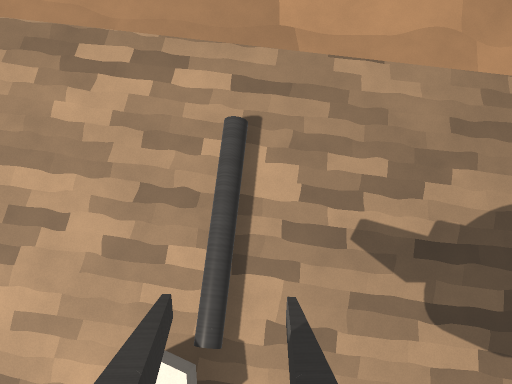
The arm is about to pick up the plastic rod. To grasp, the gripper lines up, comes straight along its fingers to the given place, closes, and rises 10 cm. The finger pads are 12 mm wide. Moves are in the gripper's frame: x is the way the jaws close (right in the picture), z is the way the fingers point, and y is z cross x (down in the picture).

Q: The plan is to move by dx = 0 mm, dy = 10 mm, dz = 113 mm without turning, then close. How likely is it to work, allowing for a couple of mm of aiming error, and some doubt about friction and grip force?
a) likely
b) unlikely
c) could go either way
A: c

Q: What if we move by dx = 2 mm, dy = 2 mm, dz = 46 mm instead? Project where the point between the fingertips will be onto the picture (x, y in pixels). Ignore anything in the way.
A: (239, 245)

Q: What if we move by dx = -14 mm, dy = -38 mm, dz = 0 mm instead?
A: (186, 215)

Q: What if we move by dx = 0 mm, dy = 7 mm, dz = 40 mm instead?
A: (235, 261)

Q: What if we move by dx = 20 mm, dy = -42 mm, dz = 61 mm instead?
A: (279, 150)
